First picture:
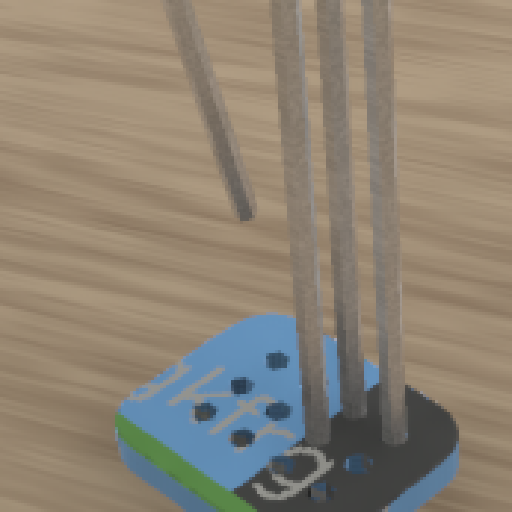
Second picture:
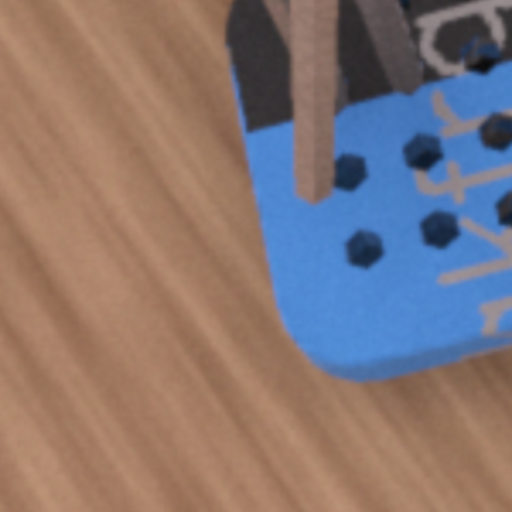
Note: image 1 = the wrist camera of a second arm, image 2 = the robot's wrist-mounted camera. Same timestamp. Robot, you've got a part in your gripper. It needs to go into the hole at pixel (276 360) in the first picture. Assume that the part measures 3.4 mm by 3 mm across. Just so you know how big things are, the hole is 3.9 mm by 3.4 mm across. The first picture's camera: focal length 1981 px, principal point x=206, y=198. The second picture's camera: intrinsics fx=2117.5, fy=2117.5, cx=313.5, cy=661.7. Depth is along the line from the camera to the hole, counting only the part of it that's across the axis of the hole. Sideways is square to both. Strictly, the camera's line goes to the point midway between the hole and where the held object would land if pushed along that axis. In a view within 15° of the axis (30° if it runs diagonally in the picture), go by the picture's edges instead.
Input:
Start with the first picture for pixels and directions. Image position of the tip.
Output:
x=246, y=213
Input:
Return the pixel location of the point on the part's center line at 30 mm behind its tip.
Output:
x=192, y=48
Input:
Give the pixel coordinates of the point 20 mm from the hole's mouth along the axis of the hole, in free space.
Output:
x=266, y=249
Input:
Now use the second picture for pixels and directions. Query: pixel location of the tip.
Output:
x=314, y=185
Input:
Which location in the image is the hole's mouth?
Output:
x=364, y=249
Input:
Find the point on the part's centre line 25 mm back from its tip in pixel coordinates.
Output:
x=314, y=26
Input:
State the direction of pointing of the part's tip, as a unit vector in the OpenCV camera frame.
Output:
[0.00, 0.20, 0.98]
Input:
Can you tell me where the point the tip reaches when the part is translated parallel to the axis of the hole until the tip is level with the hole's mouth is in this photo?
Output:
x=369, y=287
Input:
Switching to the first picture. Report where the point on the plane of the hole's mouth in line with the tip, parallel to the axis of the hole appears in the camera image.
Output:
x=259, y=348
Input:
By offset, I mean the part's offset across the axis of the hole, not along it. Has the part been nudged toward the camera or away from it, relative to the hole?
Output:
Away from it
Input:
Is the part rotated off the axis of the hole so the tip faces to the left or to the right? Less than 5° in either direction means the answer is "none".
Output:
right
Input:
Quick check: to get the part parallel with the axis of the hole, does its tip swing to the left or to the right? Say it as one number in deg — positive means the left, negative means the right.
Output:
9
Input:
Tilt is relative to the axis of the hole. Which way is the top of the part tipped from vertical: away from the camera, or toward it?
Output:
toward
